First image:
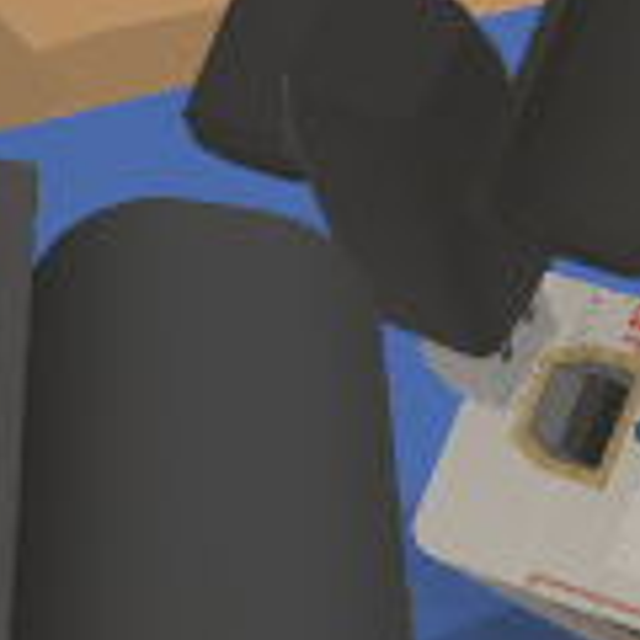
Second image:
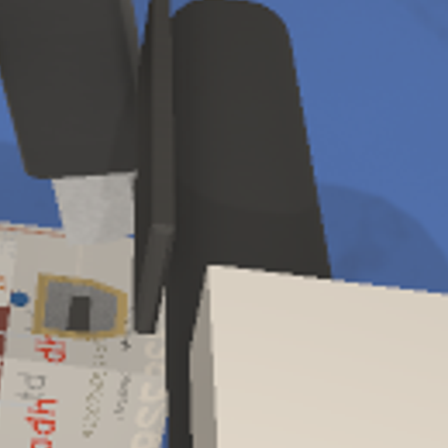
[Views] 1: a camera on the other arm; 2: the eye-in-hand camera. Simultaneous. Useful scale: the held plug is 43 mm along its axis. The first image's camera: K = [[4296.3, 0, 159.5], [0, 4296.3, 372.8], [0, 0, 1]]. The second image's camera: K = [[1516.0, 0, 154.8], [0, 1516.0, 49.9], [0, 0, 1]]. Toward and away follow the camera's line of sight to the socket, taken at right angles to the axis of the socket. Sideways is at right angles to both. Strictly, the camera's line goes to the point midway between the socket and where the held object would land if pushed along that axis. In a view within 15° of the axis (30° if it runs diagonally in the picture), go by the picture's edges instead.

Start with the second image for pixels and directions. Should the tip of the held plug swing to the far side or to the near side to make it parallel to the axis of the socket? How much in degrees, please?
17 deg to the near side
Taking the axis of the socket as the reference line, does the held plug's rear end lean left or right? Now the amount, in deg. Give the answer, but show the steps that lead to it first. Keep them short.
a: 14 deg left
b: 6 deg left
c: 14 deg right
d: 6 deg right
Tip at [104, 215]
20 mm back along its center line: [75, 76]
If it were straight, that would be at [132, 45]
The difference has a component of 50.4 px left
At about 10.39 px/mm, that's 50.4 / 10.39 = 4.9 mm
Its rear end leans asin(4.9 / 20) = 14° that way, so its tip points right
Final answer: a
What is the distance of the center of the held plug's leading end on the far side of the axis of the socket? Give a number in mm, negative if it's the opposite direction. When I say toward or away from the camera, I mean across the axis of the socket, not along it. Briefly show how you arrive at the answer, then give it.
The second image: tip at [104, 215], socket at [80, 308]
The first image: tip at [488, 353], socket at [578, 410]
Let g be the gap along the axis, d the offset away from the second image's camera, and s the offset to the right in the second image
s ≈ 0.9 mm
In the second image it looks 9.8 mm out along the axis: 0.8 g + 0.6 d = 9.8
In the first image it looks 0.0 mm across the axis (down is positive): 0.99 d + 0.15 s = 0.0
Solving: g = 12.4 mm, d = -0.1 mm
Final answer: -0.1
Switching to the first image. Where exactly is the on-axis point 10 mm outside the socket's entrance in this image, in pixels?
[512, 369]
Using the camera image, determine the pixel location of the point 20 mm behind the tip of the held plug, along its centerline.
[439, 218]
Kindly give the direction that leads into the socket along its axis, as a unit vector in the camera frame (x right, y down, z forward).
[0.57, 0.32, 0.76]
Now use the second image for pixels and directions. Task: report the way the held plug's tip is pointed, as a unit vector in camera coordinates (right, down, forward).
[0.11, 0.73, 0.67]
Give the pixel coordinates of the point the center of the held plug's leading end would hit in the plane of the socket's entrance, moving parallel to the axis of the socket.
[88, 310]
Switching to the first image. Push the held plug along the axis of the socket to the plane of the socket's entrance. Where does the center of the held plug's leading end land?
[570, 404]
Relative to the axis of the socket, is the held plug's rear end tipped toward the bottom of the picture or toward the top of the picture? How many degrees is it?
18 deg up
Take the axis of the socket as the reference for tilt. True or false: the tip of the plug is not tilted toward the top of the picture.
True
